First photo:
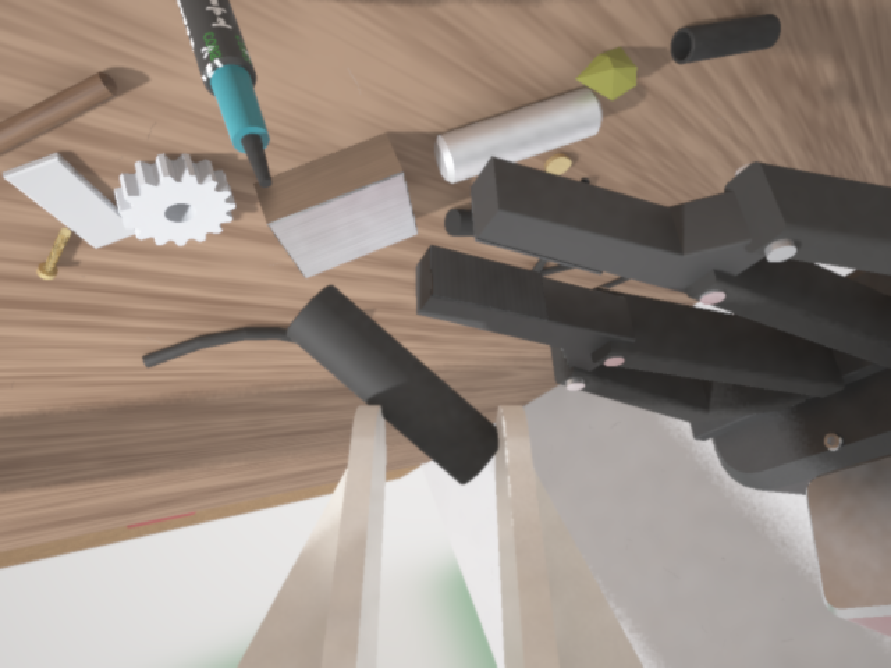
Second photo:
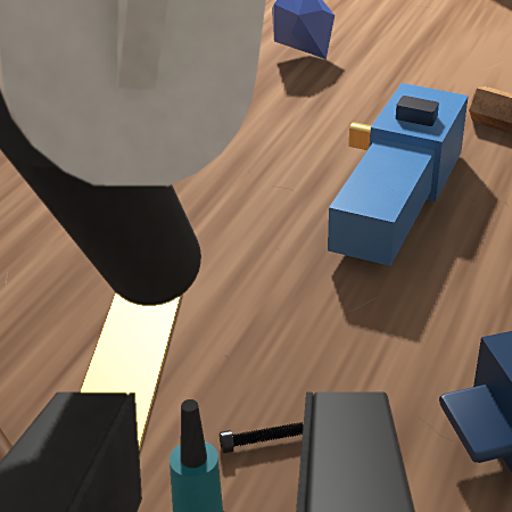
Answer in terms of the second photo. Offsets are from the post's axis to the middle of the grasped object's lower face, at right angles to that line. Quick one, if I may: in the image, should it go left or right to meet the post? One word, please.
right
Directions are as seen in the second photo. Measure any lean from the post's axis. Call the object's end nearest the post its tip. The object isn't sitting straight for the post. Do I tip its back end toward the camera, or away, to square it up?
Away
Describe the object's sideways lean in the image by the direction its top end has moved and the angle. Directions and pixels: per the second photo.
Left, 9°
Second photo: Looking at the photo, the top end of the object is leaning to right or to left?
left
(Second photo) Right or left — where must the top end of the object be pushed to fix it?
It must be pushed to the right.
